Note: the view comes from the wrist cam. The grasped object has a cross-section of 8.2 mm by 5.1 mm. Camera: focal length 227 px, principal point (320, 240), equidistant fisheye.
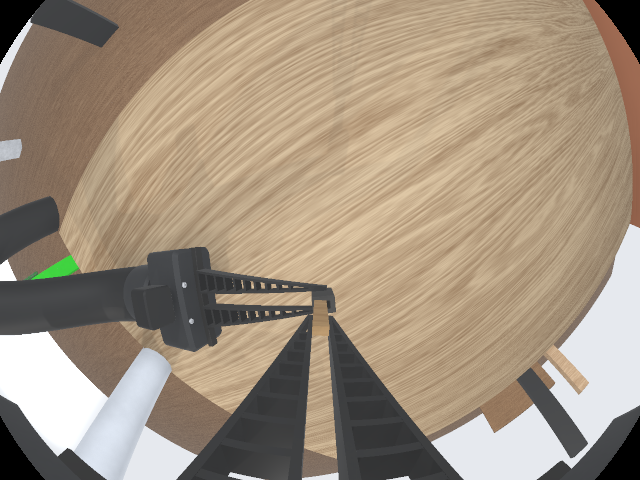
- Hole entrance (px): (323, 305)
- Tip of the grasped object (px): (320, 303)
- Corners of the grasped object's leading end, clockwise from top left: (314, 299), (326, 300), (325, 307), (313, 306)
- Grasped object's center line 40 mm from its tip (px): (320, 326)
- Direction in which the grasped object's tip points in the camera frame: [0.00, -0.01, 1.00]
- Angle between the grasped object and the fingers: 0 degrees
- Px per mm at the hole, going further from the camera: 1.4
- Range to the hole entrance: 15.8 cm
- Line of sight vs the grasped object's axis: 17 degrees
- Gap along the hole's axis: 2.4 mm
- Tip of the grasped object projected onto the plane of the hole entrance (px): (320, 302)
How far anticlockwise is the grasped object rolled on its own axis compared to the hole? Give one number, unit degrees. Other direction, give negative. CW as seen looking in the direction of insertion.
-9
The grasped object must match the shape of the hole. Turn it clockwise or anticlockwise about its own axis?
Anticlockwise
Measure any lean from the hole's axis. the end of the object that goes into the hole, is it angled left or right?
right
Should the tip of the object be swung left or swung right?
It should be swung left.
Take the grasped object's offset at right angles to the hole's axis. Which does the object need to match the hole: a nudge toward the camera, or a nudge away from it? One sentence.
It needs a nudge away from the camera.
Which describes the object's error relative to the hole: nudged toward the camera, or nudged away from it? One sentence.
It's nudged toward the camera.
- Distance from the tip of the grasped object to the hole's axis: 3.2 mm
